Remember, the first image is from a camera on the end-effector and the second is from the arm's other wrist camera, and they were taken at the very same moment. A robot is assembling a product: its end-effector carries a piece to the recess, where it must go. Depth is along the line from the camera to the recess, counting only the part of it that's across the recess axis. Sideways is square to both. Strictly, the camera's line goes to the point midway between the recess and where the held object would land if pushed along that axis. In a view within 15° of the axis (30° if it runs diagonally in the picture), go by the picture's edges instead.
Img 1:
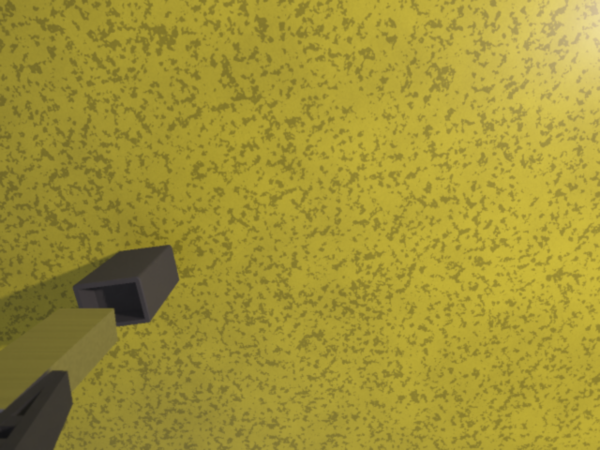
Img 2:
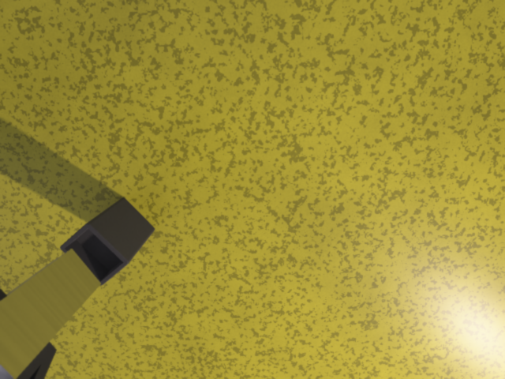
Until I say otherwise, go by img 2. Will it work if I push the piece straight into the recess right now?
Not yet. Turn the piece 7 deg anticlockwise, as seen from its rear end. Then push it straight in.
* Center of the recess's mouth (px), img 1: (111, 304)
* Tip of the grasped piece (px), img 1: (89, 324)
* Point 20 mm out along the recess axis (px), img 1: (82, 334)
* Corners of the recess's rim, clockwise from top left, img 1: (77, 289), (135, 282), (145, 319), (89, 326)
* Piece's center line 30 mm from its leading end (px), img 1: (21, 385)
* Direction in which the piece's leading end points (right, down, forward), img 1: [0.00, -0.23, 0.97]
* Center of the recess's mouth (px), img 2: (94, 255)
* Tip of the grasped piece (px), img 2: (75, 273)
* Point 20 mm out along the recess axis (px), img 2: (67, 281)
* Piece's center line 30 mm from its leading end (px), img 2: (18, 324)
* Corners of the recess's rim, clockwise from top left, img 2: (64, 248), (87, 228), (123, 262), (100, 281)
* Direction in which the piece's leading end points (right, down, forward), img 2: [0.00, -0.23, 0.97]
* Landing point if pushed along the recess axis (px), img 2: (95, 254)
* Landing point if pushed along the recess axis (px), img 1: (111, 302)
